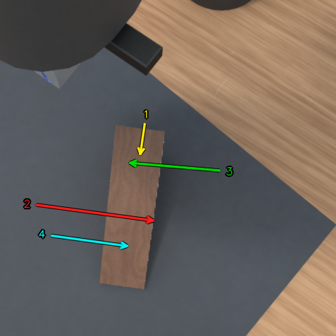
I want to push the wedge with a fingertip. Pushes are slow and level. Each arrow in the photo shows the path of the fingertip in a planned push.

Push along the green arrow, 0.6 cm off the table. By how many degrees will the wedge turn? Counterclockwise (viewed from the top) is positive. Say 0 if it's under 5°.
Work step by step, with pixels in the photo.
The push goes from (219, 170) to (130, 162).
In the photo, it goes mostly left.
The center of mass is at (134, 193).
The push's line passes above the center of mass.
Pushing left, above the center of mass, turns it counterclockwise.
Answer: 40
